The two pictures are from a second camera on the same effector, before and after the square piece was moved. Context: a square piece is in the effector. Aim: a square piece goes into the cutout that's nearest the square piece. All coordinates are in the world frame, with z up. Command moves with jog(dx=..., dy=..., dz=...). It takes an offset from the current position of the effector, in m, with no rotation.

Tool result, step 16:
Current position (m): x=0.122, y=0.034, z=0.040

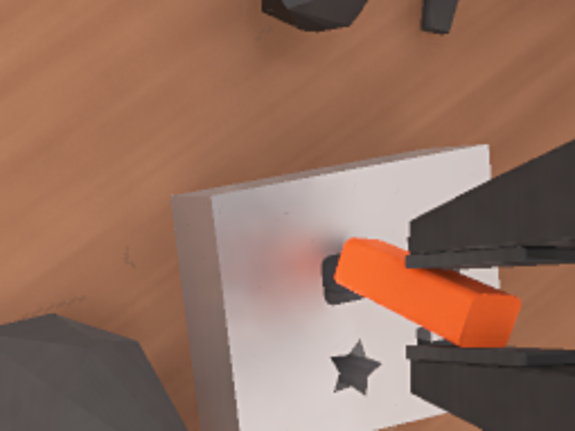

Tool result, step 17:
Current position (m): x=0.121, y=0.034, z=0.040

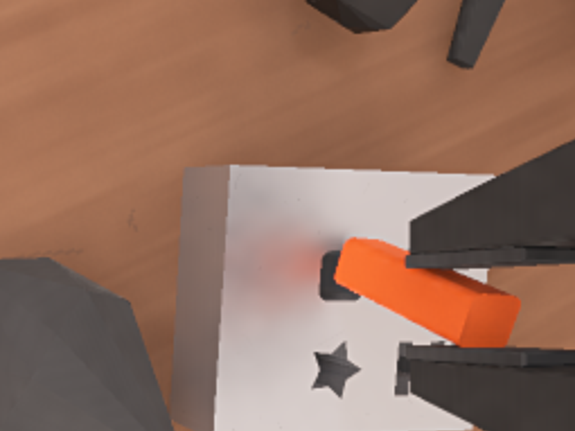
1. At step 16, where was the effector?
x=0.122, y=0.034, z=0.040
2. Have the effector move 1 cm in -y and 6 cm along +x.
jog(dx=0.060, dy=-0.010, dz=0.000)
